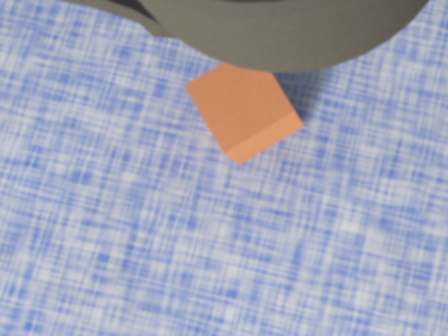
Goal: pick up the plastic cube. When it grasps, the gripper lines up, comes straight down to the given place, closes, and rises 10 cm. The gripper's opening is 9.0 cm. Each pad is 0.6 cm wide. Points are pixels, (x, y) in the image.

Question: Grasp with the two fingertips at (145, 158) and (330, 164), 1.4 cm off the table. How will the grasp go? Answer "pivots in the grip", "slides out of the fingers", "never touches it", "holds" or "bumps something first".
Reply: slides out of the fingers
